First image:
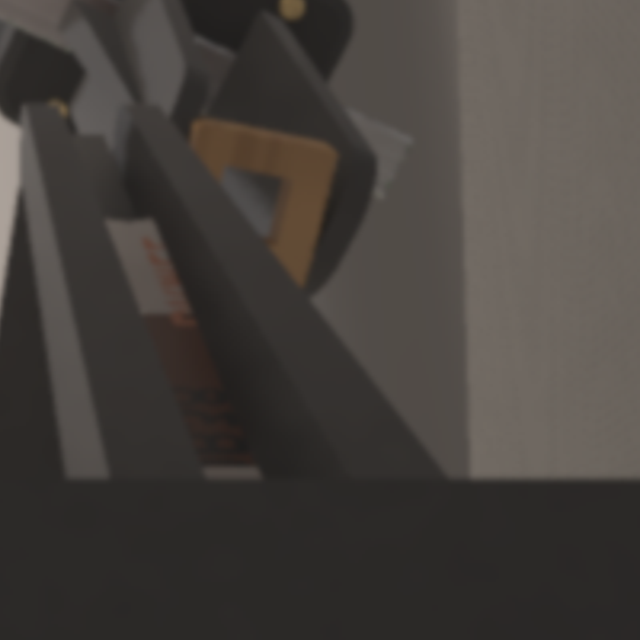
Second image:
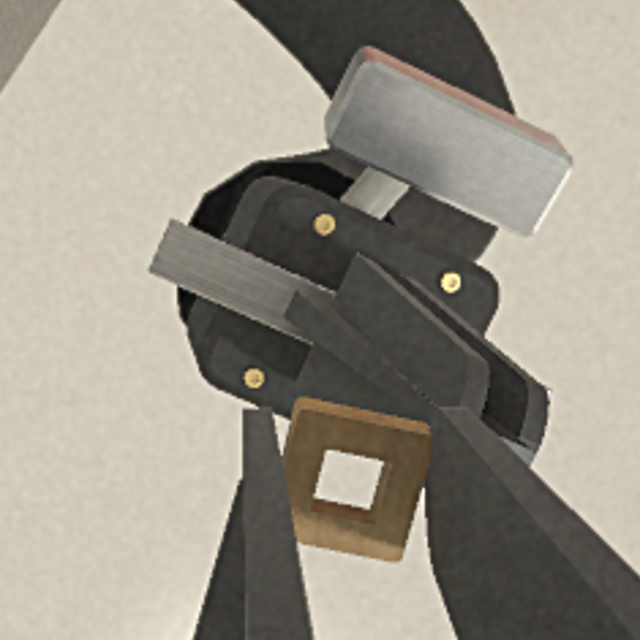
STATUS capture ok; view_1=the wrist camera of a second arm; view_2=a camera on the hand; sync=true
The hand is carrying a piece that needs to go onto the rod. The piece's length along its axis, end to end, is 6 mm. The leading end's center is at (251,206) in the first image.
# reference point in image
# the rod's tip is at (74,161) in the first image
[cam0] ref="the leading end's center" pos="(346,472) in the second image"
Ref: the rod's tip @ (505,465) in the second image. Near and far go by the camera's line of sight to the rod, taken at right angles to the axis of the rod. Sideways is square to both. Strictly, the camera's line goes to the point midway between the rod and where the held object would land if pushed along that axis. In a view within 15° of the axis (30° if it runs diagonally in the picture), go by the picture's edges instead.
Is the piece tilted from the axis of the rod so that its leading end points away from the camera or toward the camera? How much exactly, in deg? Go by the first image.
5.9° toward
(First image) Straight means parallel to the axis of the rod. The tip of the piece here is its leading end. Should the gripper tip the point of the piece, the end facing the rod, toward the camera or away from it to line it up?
Away from it
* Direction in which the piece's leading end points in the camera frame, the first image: [-0.02, 0.16, -0.99]
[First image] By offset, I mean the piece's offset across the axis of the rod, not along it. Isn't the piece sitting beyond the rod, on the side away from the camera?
Yes
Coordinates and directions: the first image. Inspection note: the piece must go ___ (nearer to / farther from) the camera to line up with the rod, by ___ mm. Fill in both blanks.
Nearer to, 18 mm
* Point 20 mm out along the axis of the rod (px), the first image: (62,121)
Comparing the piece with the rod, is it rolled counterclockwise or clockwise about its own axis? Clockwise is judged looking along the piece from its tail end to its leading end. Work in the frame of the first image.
Counterclockwise
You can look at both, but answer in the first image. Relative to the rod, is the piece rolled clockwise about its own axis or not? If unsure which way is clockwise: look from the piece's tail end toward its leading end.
No
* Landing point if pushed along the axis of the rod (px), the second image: (335,455)
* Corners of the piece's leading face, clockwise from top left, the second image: (296,394), (430,423), (394,547), (264,520)
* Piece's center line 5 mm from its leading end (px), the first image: (244,198)
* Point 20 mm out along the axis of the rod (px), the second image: (548,501)
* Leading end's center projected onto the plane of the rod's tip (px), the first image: (266,229)
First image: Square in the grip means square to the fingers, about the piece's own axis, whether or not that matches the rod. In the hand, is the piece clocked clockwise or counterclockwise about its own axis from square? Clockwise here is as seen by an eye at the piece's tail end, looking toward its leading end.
Clockwise
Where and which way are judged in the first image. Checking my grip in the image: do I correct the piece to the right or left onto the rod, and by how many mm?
Left, 17 mm
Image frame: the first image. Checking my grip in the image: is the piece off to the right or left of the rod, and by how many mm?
Right, 17 mm
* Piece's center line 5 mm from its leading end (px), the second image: (350,484)
